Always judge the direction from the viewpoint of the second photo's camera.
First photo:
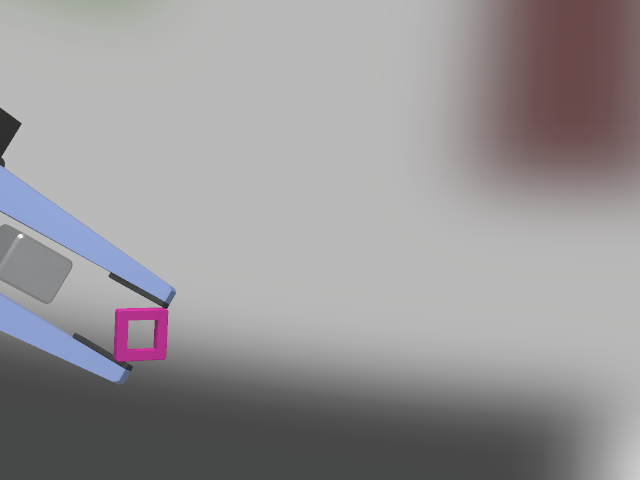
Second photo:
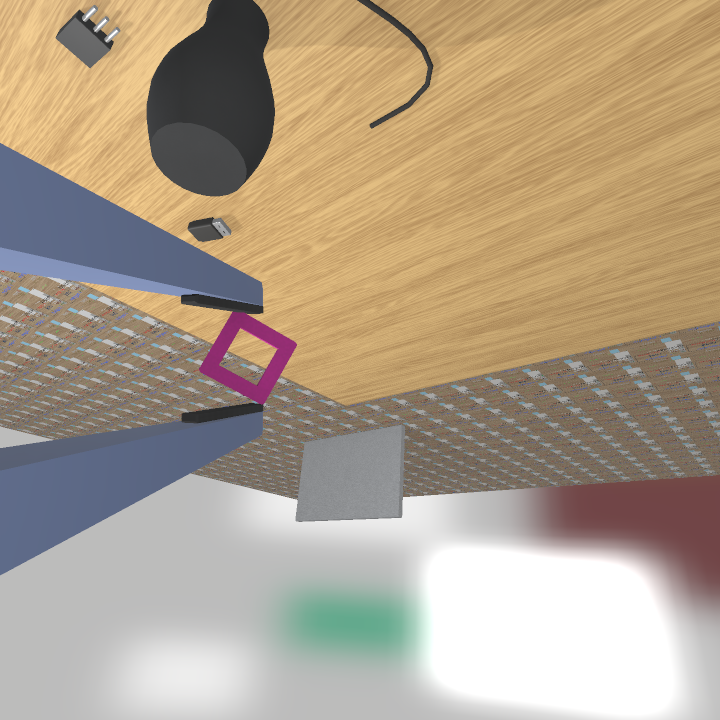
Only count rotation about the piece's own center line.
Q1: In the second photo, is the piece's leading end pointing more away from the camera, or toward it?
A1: away

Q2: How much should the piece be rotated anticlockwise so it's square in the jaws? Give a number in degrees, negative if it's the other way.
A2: +29.5
